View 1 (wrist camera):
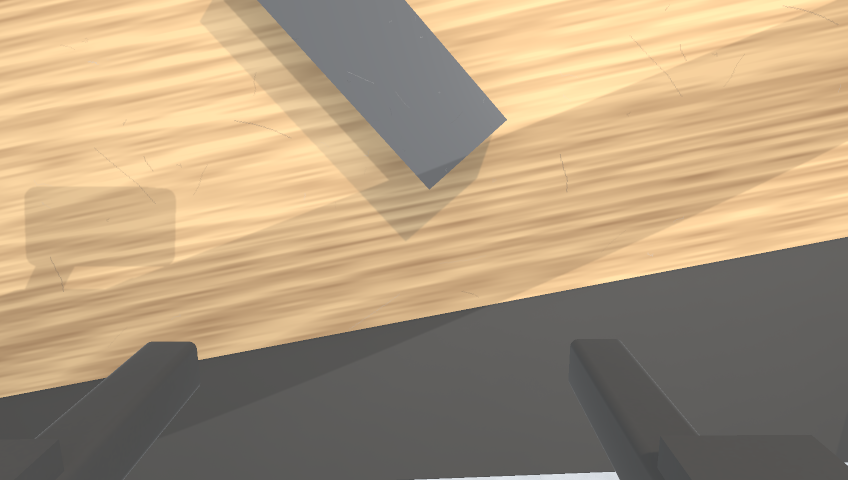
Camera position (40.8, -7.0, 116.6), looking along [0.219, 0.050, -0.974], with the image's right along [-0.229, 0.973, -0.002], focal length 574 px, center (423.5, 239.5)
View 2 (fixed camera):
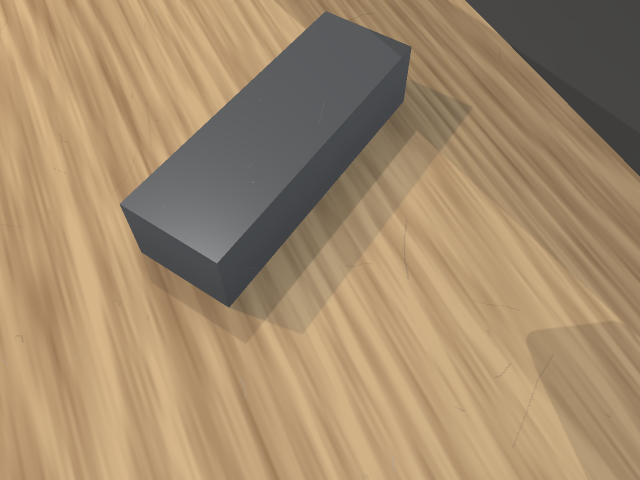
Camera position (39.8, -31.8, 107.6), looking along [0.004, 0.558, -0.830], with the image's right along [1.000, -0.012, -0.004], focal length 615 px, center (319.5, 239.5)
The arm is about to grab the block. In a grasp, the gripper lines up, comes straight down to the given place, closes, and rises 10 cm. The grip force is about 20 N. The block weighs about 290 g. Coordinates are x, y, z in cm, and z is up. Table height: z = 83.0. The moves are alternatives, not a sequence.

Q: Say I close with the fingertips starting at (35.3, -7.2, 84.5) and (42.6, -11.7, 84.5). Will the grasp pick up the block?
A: Yes

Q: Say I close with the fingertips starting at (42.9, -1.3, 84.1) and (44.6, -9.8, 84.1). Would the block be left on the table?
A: Yes

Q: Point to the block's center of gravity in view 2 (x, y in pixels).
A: (281, 145)

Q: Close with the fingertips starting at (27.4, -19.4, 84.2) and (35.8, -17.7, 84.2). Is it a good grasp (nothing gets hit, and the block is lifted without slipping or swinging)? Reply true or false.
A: false

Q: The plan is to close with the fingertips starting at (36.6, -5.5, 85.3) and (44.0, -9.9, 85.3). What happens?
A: It's held firmly, and lifts cleanly.
